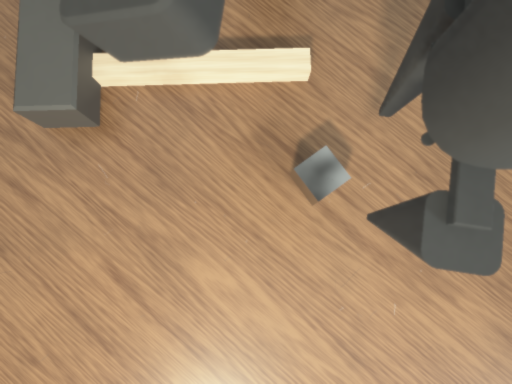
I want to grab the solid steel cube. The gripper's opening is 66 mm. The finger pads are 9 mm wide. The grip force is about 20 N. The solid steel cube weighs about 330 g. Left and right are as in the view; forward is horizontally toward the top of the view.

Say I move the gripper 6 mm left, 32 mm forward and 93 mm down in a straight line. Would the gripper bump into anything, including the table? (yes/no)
yes
